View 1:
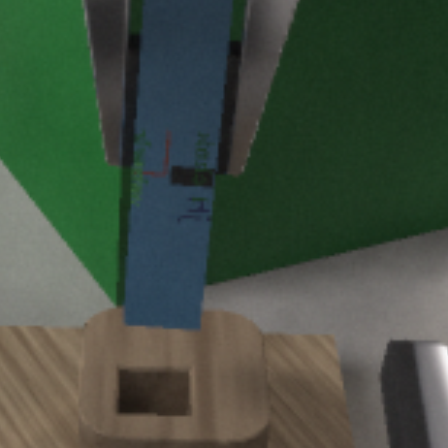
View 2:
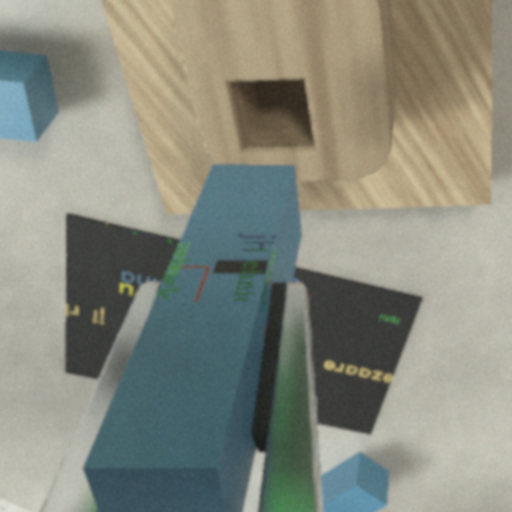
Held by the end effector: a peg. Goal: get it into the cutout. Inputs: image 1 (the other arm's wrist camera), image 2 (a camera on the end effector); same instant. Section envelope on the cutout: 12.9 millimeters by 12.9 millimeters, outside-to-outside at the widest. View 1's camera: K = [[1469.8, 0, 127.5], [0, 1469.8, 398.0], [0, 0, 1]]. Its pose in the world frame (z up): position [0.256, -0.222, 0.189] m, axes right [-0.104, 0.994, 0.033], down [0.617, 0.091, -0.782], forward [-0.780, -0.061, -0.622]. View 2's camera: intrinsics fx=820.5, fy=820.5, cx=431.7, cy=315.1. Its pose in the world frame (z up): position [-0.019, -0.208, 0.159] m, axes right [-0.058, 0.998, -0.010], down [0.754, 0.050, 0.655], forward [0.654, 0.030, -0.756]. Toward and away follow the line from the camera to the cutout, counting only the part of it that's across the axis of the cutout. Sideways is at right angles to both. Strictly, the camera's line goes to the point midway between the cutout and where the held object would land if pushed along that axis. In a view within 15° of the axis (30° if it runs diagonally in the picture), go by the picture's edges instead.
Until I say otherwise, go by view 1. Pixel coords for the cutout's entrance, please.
(154, 390)

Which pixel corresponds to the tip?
(162, 307)

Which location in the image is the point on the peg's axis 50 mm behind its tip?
(186, 20)

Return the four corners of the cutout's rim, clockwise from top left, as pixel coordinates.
(119, 367), (189, 369), (192, 414), (118, 412)

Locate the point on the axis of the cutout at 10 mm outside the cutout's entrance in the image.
(157, 345)

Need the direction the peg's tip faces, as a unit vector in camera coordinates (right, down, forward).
[-0.06, 0.81, 0.58]

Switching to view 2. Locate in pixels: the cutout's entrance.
(272, 116)

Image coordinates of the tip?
(258, 200)

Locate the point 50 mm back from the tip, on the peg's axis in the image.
(188, 428)

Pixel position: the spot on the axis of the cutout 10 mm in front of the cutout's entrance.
(263, 144)

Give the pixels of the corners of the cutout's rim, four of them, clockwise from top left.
(228, 82), (304, 80), (314, 147), (243, 150)

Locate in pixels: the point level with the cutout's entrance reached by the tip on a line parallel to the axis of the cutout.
(278, 136)

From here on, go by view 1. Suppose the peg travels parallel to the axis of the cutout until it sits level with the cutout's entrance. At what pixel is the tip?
(157, 404)

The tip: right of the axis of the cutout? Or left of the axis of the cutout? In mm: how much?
right, 0.5 mm

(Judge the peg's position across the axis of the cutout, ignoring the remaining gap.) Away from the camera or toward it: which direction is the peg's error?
Toward the camera.

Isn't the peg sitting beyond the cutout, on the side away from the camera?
No

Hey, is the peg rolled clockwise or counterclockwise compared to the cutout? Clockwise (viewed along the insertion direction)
clockwise

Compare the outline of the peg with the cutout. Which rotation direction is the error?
Clockwise

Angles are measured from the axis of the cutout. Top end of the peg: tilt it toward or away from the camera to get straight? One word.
toward

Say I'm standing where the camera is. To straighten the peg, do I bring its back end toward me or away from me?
Toward

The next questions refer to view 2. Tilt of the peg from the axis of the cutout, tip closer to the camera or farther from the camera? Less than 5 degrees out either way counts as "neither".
neither

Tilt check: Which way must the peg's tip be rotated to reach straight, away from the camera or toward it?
The tip must be rotated 3° toward the camera.

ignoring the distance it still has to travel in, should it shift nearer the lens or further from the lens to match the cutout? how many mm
nearer the lens, 3.4 mm
